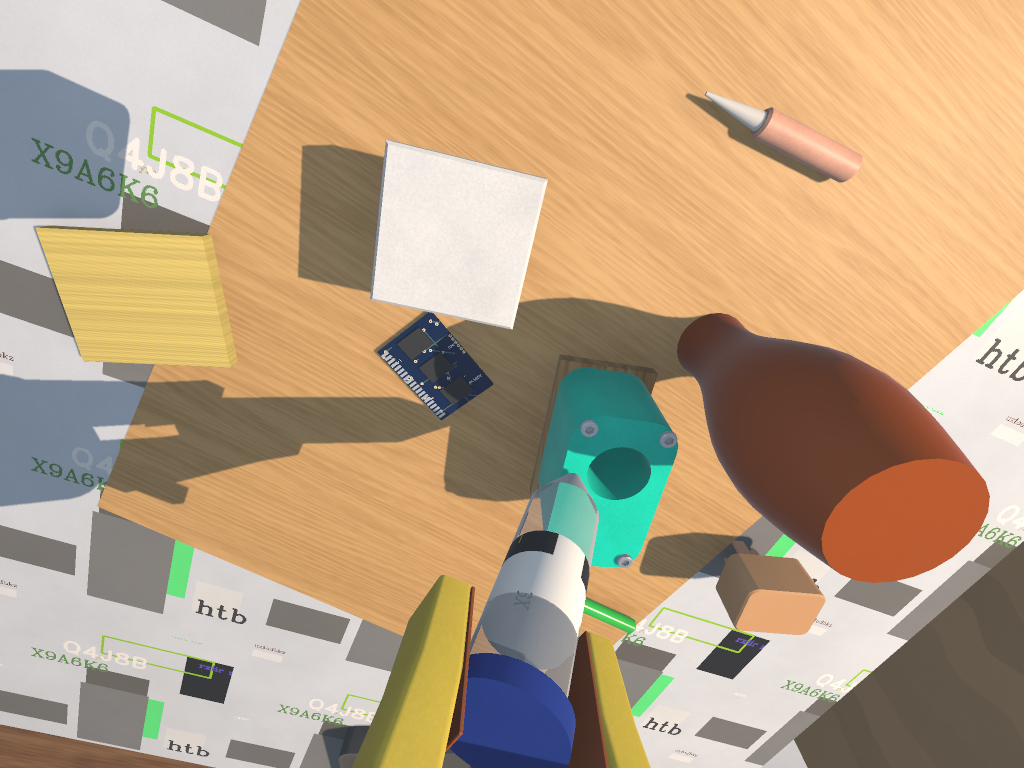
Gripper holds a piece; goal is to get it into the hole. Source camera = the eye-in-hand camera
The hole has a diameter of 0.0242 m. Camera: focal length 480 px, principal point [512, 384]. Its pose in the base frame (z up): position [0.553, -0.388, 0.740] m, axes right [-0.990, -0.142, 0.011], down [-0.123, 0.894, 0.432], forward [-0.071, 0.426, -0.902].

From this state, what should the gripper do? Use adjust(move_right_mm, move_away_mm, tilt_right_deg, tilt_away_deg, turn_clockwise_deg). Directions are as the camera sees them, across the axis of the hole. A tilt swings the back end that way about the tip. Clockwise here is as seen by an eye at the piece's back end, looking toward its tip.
adjust(16.9, 5.3, 14, 9, 0)
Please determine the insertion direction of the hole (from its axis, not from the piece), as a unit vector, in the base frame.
[0.00, 0.00, -1.00]
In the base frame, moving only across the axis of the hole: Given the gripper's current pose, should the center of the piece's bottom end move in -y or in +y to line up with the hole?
-y
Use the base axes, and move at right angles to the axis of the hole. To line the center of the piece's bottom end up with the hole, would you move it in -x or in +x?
-x
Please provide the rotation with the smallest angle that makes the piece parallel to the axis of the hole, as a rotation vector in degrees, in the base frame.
[-2, -17, 0]
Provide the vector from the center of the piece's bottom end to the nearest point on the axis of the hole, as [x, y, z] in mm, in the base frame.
[-17.6, -2.3, 0.0]
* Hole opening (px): [618, 474]
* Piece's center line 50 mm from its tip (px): [545, 574]
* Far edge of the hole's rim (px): [624, 498]
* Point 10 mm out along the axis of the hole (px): [624, 491]
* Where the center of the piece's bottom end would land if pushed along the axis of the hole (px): [571, 474]
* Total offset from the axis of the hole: 18 mm
